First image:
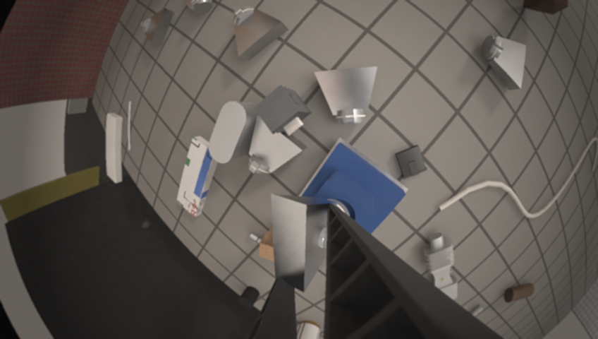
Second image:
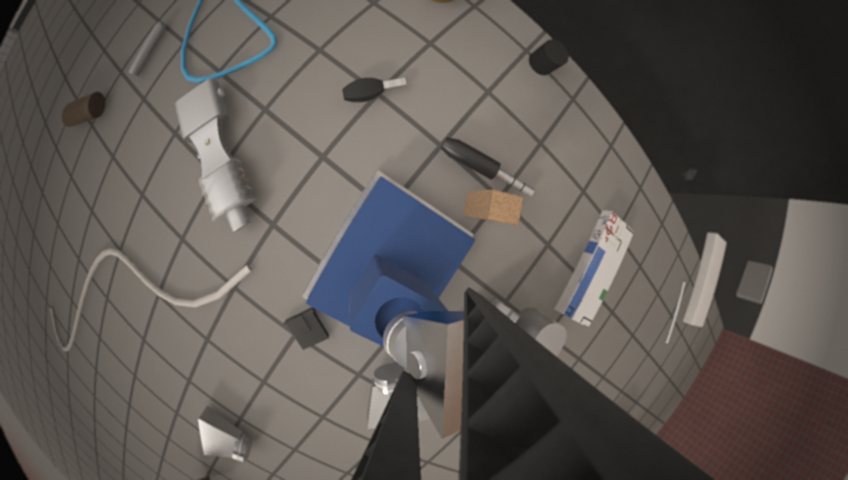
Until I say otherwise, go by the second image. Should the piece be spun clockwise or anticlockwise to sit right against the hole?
clockwise

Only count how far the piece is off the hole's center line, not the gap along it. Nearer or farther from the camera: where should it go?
nearer

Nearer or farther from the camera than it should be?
farther

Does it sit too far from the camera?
Yes.

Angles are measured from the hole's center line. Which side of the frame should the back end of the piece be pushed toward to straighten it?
Left

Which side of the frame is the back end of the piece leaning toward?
Right
